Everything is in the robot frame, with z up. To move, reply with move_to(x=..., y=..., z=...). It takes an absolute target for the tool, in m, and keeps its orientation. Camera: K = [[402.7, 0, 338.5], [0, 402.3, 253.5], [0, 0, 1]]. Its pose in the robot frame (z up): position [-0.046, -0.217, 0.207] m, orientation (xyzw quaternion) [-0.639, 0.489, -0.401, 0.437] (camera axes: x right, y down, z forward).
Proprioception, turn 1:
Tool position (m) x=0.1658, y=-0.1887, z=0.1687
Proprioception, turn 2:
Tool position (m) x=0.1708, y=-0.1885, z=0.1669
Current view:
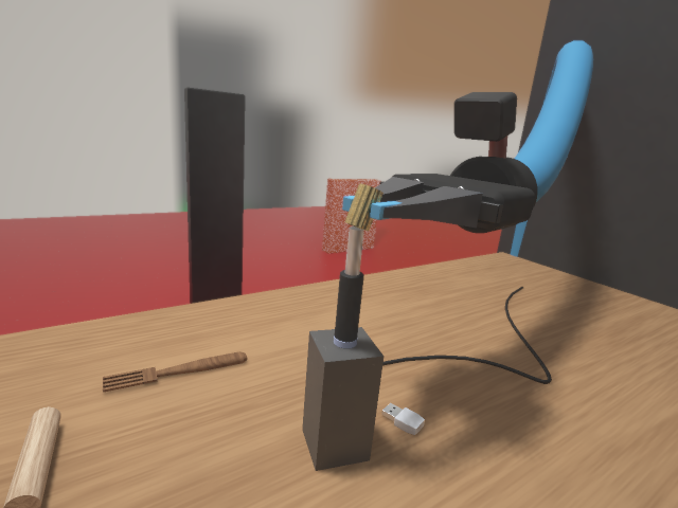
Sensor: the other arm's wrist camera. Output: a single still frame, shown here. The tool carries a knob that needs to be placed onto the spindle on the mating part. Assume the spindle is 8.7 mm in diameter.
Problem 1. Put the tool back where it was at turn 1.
move_to(x=0.1658, y=-0.1887, z=0.1687)

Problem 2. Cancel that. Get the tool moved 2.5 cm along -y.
move_to(x=0.1708, y=-0.2135, z=0.1669)
